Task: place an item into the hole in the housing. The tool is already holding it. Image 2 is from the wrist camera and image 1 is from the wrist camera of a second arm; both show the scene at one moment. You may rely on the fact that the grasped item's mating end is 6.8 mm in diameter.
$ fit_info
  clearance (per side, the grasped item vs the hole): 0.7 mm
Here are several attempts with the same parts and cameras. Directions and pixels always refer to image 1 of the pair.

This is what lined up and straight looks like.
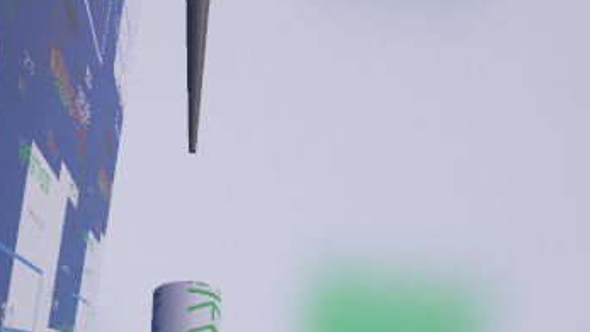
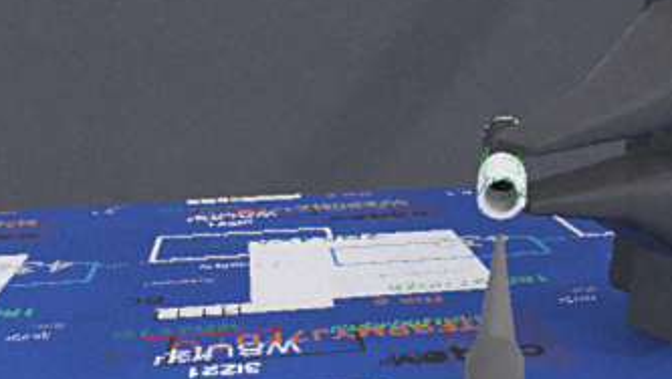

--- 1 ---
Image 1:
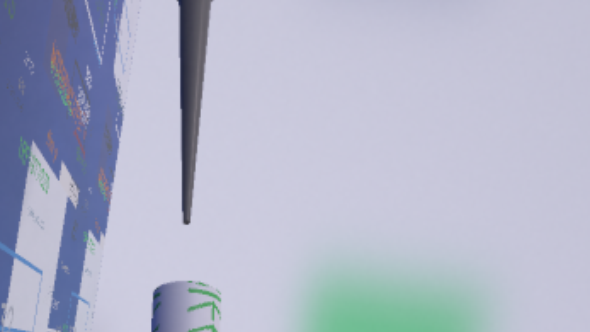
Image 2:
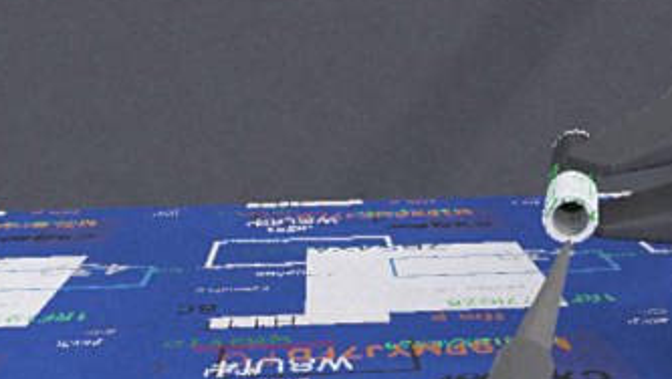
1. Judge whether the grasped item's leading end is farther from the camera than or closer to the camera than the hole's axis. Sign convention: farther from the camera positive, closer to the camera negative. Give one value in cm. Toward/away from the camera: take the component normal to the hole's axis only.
-0.01
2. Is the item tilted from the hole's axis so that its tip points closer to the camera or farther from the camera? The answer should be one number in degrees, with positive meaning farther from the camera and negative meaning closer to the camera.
-6
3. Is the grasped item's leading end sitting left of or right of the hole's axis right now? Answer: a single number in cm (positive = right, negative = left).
-0.06
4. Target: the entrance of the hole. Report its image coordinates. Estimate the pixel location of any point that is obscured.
(187, 292)
